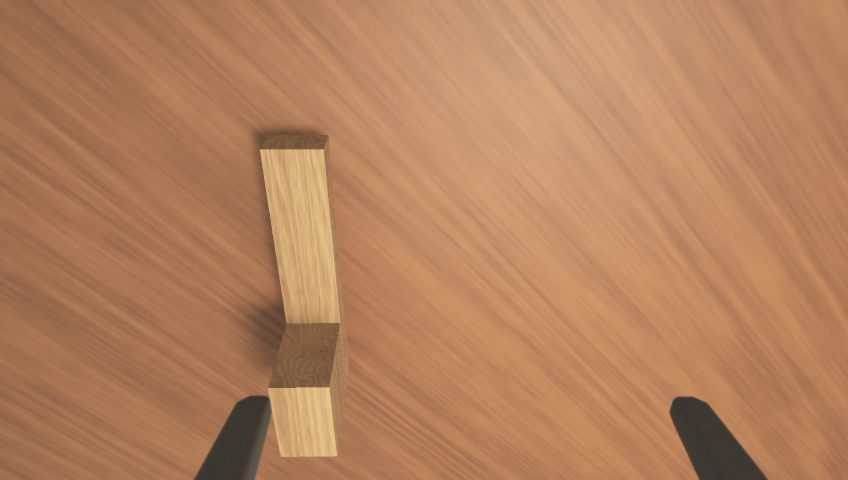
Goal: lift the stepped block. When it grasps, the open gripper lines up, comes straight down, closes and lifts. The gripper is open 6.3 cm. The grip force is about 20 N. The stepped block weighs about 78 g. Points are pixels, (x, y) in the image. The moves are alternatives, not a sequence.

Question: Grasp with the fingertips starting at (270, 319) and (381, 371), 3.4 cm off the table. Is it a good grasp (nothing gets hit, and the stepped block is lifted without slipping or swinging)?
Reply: No.

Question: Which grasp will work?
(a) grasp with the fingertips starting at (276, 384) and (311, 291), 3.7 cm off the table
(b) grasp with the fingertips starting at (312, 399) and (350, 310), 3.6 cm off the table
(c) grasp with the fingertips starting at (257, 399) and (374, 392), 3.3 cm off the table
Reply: (c)

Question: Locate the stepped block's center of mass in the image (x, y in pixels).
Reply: (311, 326)

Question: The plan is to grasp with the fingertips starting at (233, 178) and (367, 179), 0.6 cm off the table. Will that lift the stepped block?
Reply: Yes.

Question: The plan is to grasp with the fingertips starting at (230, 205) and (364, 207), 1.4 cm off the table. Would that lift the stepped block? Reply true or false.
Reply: true

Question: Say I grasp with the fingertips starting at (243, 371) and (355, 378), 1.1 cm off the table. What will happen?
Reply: It's held firmly, and lifts cleanly.
